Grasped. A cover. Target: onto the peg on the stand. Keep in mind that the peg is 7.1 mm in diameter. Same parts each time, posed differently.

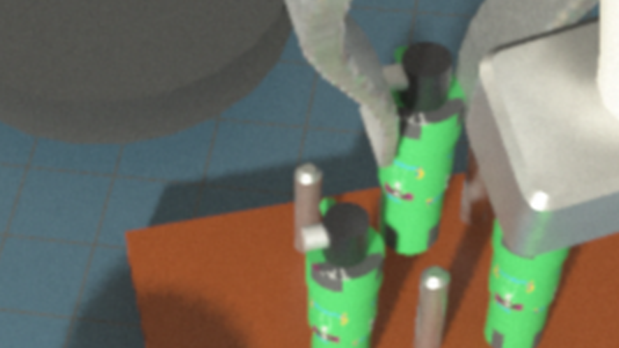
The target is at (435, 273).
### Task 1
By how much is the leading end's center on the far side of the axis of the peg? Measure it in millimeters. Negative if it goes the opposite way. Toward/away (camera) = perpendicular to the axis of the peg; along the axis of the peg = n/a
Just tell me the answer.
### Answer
10.2
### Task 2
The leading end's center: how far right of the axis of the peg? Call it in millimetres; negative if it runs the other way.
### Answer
-7.8
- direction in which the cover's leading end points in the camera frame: [0.07, 0.55, 0.83]

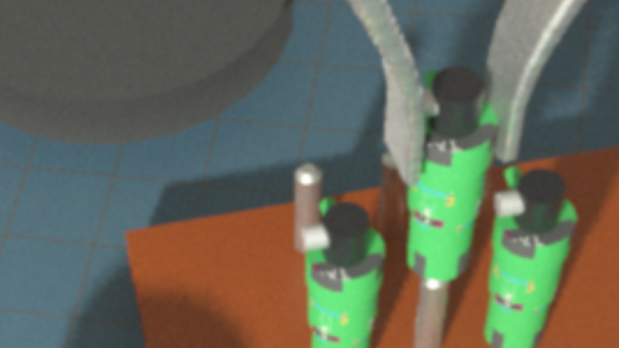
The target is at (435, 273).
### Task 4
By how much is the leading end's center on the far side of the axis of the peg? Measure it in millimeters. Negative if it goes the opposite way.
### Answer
0.1
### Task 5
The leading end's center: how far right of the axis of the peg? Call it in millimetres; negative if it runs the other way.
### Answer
0.1
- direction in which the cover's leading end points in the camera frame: [0.08, 0.55, 0.83]

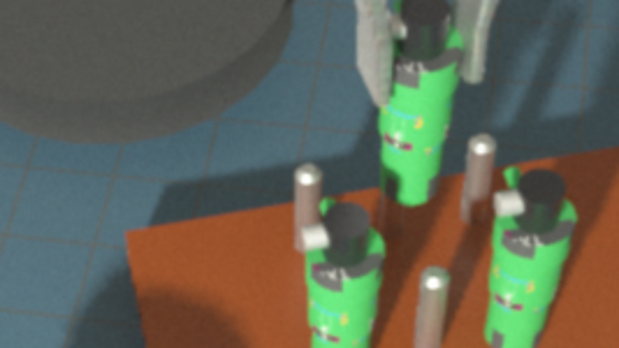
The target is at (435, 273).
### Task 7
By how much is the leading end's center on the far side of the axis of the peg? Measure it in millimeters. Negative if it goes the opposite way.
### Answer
24.2
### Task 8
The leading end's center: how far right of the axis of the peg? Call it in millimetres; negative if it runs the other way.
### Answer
-9.0
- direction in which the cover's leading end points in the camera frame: [0.07, 0.55, 0.83]

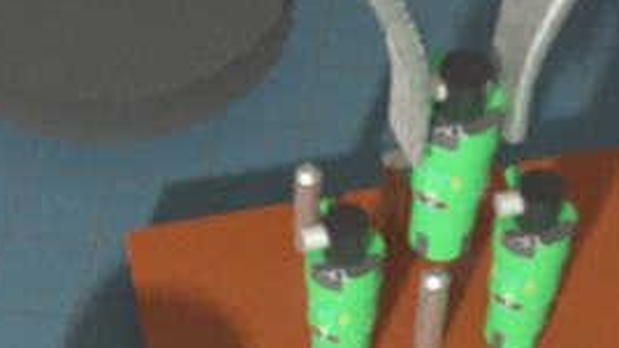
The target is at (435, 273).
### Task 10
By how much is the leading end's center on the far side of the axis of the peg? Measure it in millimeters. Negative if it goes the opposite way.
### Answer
2.0
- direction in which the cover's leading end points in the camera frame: [0.06, 0.50, 0.86]

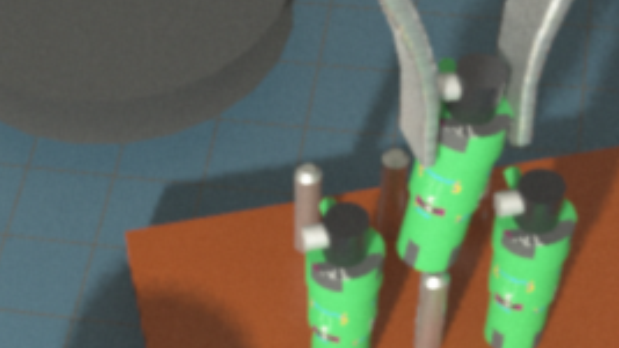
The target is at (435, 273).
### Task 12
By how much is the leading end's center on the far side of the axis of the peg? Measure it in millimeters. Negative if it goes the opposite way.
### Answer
1.1
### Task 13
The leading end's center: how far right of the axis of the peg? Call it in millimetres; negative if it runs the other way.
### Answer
-2.7
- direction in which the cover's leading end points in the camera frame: [-0.06, 0.57, 0.82]

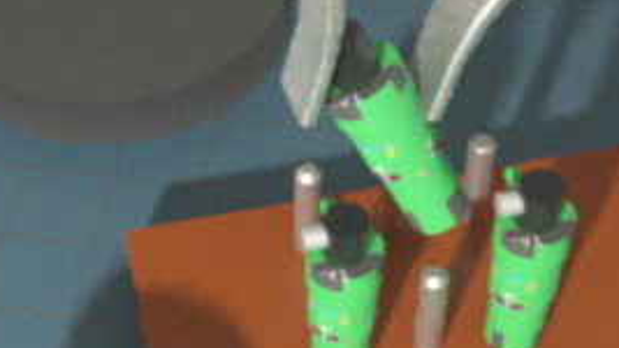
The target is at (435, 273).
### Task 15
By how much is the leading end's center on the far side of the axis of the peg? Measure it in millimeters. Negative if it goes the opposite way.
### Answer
1.9
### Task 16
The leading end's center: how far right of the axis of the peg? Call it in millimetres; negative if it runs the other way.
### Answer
-0.8
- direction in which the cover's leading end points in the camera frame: [0.50, 0.53, 0.68]

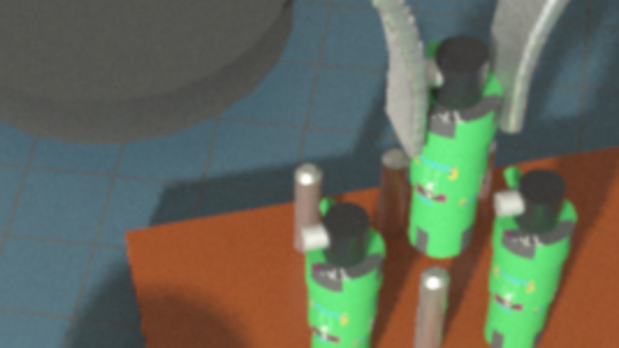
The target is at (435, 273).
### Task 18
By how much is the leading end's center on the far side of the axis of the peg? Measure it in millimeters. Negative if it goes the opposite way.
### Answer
0.0
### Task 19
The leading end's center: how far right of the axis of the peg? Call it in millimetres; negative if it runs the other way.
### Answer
0.0
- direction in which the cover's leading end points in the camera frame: [0.07, 0.55, 0.83]
